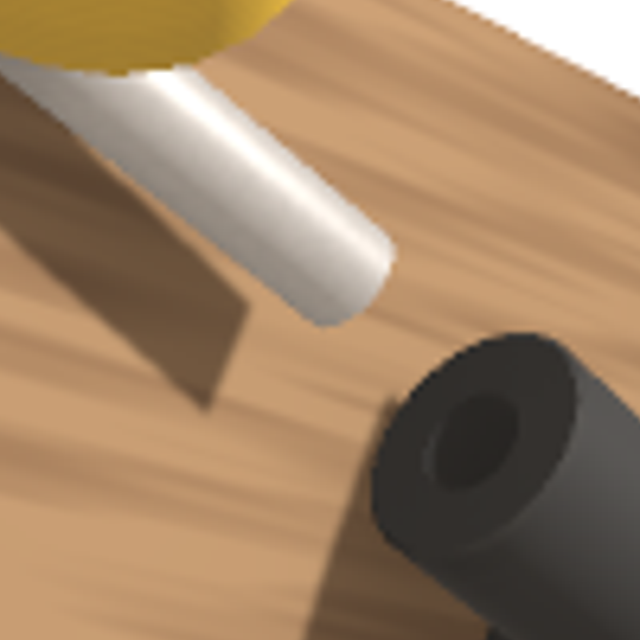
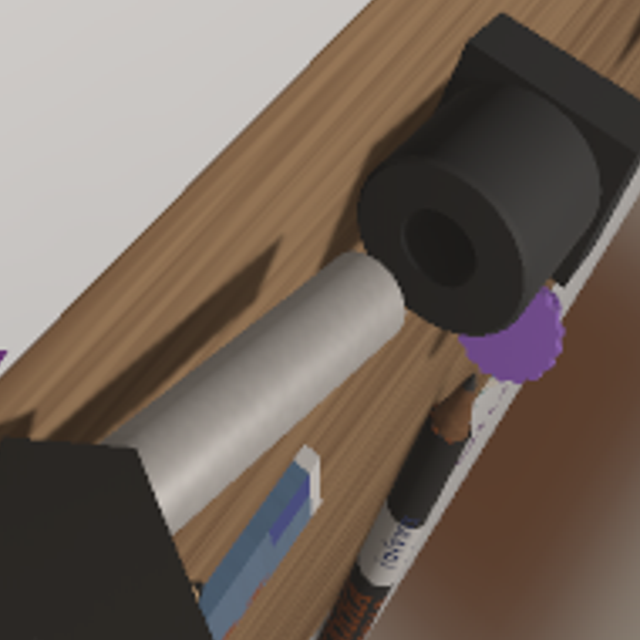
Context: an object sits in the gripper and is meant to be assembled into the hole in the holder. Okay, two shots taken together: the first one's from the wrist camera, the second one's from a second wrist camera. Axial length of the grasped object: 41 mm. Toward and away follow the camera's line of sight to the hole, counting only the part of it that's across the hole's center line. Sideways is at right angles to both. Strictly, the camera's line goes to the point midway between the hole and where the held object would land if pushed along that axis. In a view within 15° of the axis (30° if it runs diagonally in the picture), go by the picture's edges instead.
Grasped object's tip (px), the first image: (348, 278)
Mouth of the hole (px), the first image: (471, 441)
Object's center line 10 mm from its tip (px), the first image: (221, 173)
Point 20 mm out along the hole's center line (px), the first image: (247, 245)
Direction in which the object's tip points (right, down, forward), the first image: [0.70, 0.44, 0.57]
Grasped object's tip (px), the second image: (367, 294)
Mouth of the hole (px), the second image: (438, 248)
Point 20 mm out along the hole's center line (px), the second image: (304, 394)
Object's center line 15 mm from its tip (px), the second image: (236, 403)
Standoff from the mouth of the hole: 12.1 mm
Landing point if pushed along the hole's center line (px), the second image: (443, 213)
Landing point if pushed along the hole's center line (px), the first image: (478, 394)
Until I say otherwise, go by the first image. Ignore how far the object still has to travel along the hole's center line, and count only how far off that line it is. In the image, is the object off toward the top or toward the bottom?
Top
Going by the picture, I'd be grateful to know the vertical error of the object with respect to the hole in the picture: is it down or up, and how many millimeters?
Up, 2.2 mm
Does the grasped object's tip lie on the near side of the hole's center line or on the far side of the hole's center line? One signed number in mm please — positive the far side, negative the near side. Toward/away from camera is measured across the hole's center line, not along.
2.2
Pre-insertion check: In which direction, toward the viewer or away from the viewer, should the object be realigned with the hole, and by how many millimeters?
Toward the viewer, 2.2 mm
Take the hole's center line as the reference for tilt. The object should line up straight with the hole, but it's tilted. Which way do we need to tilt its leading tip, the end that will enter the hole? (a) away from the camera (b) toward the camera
a
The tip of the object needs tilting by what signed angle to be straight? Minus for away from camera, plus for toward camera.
-4°
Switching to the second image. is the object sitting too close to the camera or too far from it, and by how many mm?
too close to the camera, 2.8 mm
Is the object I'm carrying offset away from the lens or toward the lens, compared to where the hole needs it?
It's offset toward the lens.
